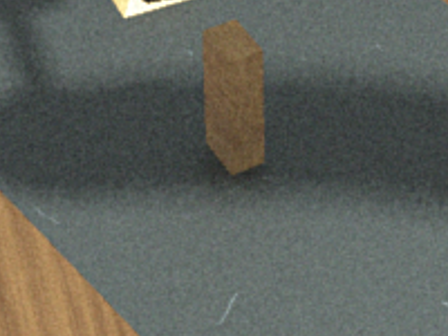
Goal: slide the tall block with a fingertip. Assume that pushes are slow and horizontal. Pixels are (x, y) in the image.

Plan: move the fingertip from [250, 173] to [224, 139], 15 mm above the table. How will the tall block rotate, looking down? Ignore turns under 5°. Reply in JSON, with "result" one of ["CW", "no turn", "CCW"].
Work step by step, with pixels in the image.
In the image, it goes mostly up.
The center of mass is at [233, 98]. Projected to the push's height, it's at [234, 128].
The push's line passes left of the center of mass.
Pushing up, left of the center of mass, turns it clockwise.
Answer: {"result": "CW"}
